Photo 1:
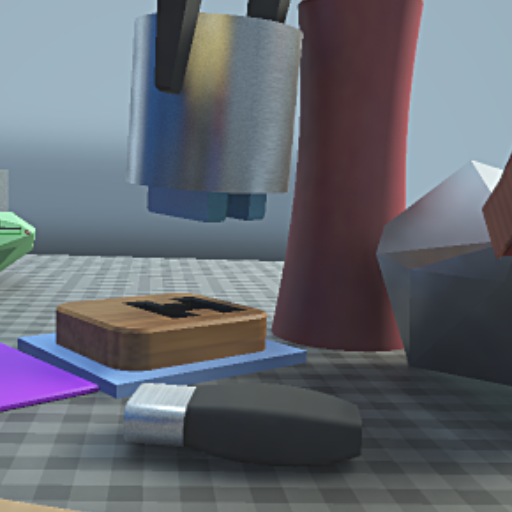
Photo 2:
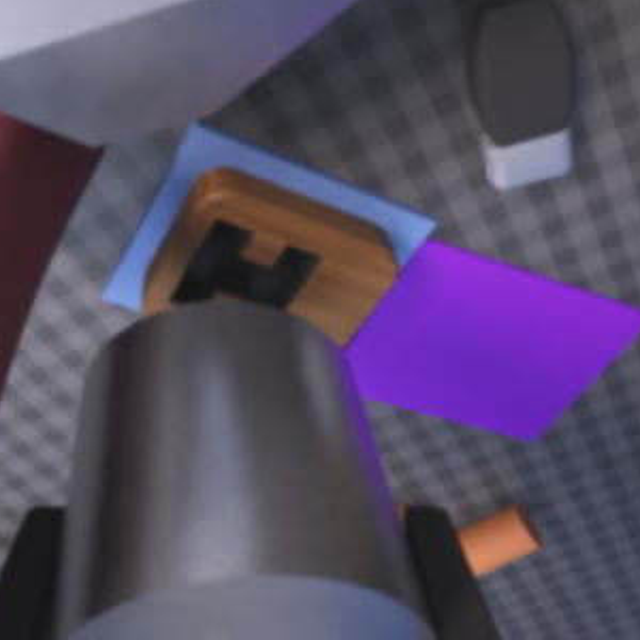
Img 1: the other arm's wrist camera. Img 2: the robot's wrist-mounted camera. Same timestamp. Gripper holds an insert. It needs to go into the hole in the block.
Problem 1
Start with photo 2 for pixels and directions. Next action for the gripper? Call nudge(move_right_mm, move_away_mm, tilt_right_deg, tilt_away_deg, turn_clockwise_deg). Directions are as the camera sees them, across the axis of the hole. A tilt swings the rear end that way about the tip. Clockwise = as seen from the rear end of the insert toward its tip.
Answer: nudge(7.4, 3.9, -3, 3, 7)
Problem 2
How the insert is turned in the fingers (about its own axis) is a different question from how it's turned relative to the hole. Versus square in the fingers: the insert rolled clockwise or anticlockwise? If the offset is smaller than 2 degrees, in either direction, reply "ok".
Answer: clockwise
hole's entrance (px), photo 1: [183, 306]
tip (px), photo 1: [205, 215]
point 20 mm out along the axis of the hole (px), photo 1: [185, 248]
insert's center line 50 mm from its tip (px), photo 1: [216, 67]
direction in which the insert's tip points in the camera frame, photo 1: [-0.07, 0.99, 0.16]
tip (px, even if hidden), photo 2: [218, 363]
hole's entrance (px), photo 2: [244, 280]
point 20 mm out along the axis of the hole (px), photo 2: [248, 336]
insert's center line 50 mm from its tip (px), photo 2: [238, 597]
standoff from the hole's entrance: 30.9 mm
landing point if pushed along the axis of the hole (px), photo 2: [215, 270]
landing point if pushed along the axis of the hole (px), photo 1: [202, 304]
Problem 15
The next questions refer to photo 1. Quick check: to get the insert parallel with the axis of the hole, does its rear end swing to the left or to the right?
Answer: left
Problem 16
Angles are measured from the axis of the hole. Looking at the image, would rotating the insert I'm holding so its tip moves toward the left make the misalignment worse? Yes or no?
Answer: Yes
